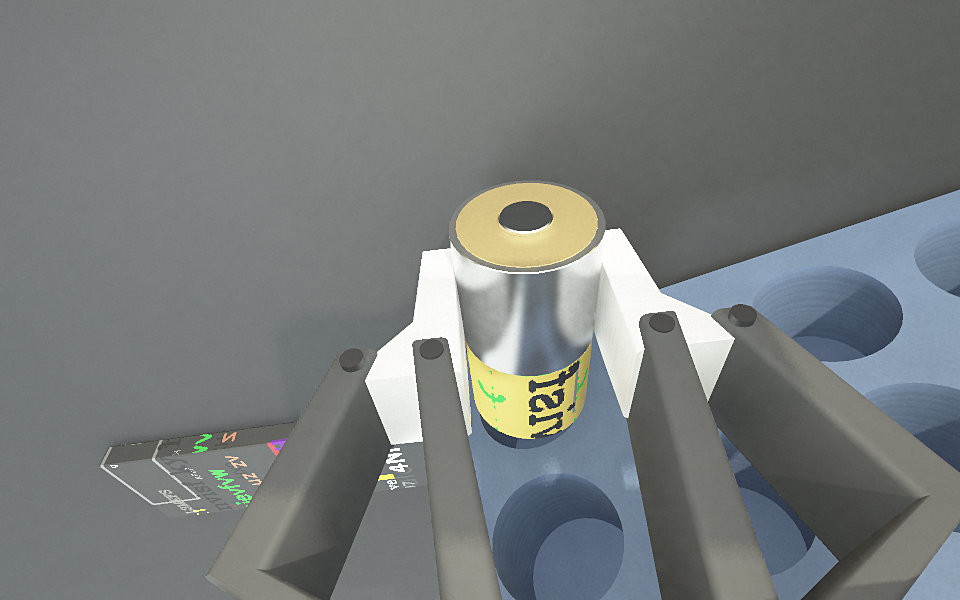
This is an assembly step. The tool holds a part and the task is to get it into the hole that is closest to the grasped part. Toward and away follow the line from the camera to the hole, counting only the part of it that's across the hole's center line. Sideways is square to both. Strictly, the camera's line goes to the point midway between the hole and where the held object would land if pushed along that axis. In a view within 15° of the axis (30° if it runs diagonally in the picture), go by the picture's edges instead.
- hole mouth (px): [529, 398]
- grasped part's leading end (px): [529, 389]
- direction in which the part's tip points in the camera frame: [0.09, 0.70, 0.71]
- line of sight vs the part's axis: 35°
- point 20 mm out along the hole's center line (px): [507, 361]
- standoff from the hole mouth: 6.5 mm
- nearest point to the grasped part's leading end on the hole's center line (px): [522, 387]
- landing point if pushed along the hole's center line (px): [535, 401]
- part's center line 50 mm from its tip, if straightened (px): [460, 275]
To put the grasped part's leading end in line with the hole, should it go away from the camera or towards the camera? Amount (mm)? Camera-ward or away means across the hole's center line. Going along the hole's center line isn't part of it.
away, 2.1 mm
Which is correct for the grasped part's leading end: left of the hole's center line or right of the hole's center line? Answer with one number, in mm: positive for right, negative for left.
+1.2
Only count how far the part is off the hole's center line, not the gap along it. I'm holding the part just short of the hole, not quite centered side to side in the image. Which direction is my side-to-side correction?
Leftward.
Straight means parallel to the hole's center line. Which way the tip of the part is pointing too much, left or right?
It points too much to the left.
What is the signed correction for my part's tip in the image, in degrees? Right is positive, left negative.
17°
